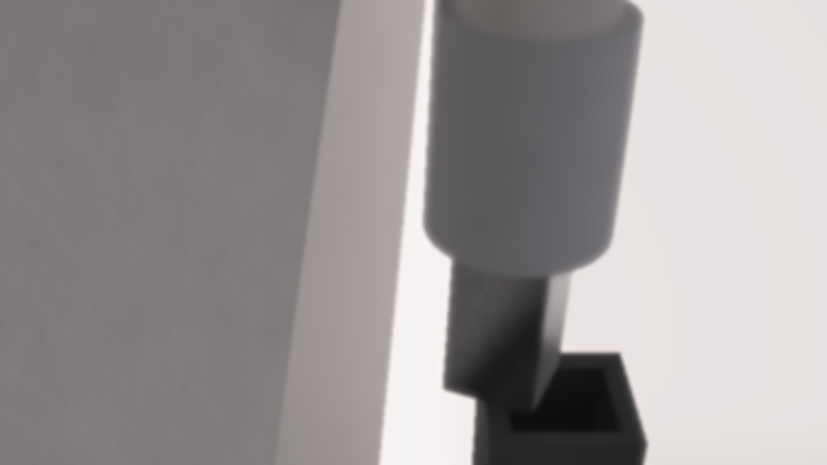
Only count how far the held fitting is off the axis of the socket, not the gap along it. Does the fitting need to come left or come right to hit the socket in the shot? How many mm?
Right, 4.0 mm
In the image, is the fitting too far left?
Yes
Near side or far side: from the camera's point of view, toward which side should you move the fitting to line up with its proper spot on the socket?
Near side
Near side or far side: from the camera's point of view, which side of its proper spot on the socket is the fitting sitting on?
Far side
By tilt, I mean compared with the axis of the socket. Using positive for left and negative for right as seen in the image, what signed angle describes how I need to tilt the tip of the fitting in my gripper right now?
-2°
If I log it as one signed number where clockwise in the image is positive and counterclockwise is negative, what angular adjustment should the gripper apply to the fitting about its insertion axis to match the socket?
-24°
